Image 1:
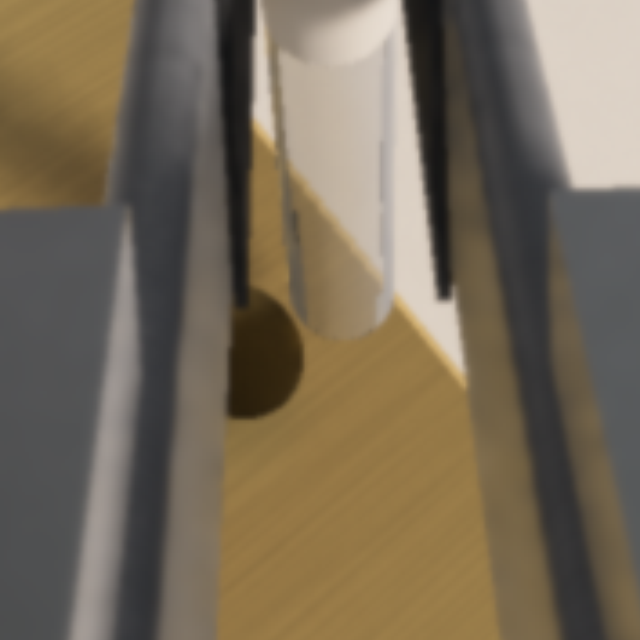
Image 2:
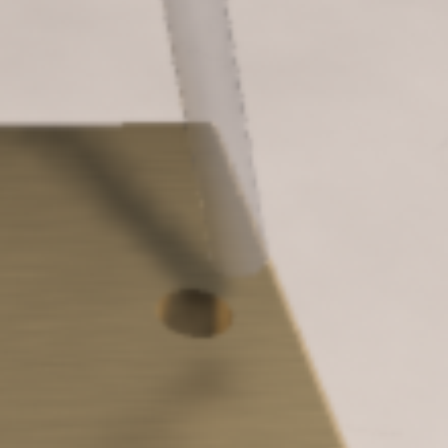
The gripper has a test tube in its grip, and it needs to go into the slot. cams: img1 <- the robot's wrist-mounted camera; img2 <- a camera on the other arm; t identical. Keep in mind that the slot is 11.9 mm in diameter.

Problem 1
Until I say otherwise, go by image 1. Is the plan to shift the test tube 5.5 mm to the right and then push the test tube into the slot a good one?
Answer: Not yet. That move goes the wrong way. Tilt the test tube's top 19 deg to the right and 2 deg toward the top of the picture, pivoting on its tip. Move the test tube 5.5 mm to the left. Then slide it straight in.
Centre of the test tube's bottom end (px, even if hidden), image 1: (341, 293)
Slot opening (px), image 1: (236, 349)
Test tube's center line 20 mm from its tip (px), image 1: (337, 191)
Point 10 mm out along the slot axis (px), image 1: (270, 302)
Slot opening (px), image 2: (194, 313)
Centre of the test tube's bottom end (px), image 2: (240, 264)
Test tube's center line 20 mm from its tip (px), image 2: (219, 144)
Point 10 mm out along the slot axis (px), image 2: (204, 262)
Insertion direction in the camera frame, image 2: [-0.06, 0.77, 0.63]
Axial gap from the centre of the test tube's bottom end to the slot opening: 11.8 mm
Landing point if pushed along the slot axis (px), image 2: (228, 324)
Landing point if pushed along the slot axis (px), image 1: (299, 348)
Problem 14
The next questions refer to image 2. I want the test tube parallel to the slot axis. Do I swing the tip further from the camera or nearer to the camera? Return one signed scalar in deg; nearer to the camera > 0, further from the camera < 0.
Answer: -5
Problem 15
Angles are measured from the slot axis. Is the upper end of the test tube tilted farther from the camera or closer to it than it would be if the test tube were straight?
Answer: farther
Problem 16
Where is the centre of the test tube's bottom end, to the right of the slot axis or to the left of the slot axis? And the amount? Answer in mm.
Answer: 5.4 mm right
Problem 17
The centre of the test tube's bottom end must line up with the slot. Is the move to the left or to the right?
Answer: Left
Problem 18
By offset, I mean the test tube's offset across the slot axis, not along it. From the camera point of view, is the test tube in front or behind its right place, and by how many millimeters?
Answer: In front, 1.3 mm
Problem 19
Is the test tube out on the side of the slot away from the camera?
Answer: No
